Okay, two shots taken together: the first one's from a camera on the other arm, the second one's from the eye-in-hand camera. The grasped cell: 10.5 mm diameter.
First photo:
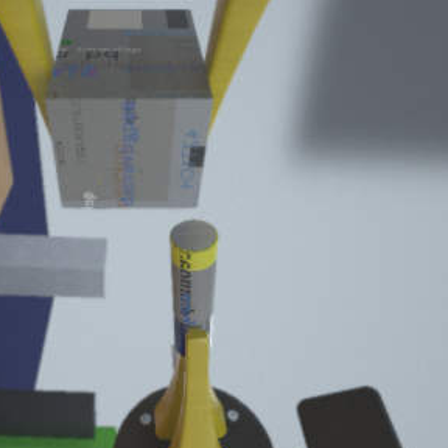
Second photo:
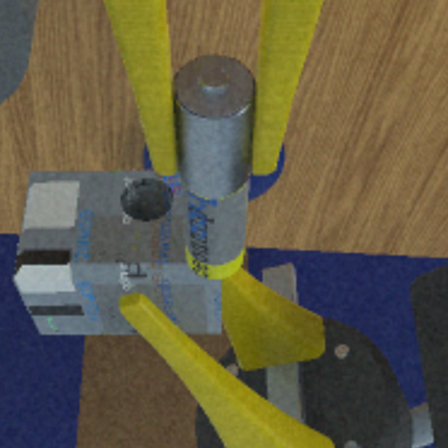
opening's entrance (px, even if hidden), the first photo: (111, 171)
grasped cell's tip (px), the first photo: (193, 234)
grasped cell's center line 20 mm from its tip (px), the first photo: (193, 292)
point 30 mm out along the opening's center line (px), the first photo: (114, 260)
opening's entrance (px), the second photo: (147, 199)
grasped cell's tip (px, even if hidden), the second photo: (215, 255)
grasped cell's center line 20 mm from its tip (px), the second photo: (214, 193)
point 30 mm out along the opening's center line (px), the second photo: (128, 84)
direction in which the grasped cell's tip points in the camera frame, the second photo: [-0.01, 0.38, 0.92]
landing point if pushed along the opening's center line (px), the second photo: (215, 274)
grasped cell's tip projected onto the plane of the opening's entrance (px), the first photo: (197, 212)
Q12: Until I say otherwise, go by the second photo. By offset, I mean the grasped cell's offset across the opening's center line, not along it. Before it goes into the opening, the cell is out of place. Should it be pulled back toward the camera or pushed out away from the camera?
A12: Pushed out
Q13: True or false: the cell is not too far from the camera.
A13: True
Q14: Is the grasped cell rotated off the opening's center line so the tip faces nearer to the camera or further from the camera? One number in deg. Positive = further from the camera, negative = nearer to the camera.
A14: 6
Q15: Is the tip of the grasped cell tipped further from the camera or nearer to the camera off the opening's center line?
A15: further
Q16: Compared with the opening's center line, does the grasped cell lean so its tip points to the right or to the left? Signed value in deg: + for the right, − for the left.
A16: 0
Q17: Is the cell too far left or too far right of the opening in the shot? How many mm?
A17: Right, 12.0 mm
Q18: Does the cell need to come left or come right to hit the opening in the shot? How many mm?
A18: Left, 12.0 mm
